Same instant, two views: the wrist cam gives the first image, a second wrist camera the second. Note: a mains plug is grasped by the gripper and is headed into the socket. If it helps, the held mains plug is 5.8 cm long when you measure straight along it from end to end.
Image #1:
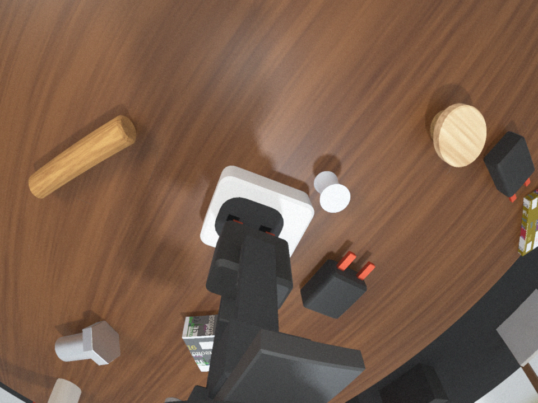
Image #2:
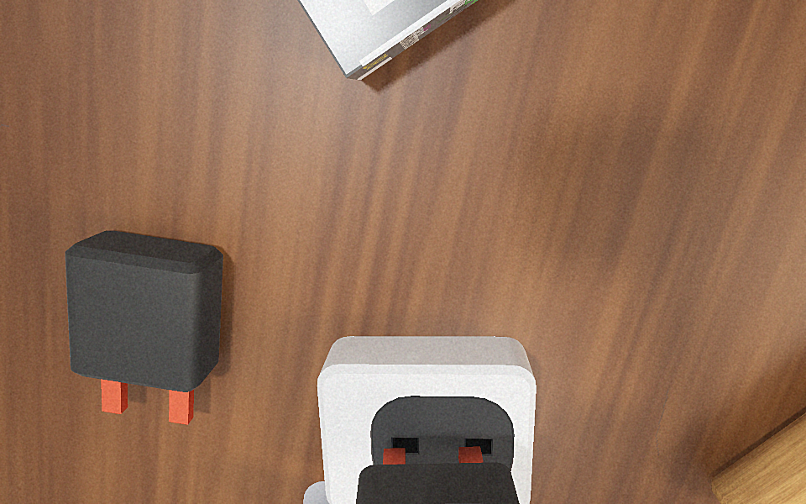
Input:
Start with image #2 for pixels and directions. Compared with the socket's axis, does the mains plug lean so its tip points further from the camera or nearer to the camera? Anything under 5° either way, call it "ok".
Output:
ok
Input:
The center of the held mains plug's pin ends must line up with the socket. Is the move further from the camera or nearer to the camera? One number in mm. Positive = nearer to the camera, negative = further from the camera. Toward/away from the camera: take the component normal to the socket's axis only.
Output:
0
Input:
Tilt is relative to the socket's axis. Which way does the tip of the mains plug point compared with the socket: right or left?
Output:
Left
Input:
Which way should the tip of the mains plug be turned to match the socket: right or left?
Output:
Right
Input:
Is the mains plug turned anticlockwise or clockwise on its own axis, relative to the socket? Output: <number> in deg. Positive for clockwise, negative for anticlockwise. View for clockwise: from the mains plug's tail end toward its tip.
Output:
0
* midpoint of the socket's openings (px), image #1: (249, 225)
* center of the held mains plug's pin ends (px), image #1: (253, 229)
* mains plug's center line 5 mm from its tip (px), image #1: (253, 233)
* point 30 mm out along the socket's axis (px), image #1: (249, 252)
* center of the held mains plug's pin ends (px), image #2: (431, 452)
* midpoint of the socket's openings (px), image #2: (441, 446)
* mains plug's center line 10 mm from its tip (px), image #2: (433, 475)
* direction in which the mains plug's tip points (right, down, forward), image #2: [0.00, -0.30, 0.95]
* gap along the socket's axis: 3 mm
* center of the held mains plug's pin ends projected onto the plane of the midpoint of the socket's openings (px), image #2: (432, 446)
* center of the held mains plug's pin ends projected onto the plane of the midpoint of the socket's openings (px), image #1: (253, 226)
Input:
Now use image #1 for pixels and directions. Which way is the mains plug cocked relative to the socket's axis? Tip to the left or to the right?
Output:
right
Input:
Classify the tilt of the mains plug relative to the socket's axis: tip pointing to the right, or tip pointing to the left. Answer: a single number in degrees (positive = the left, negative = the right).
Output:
-3
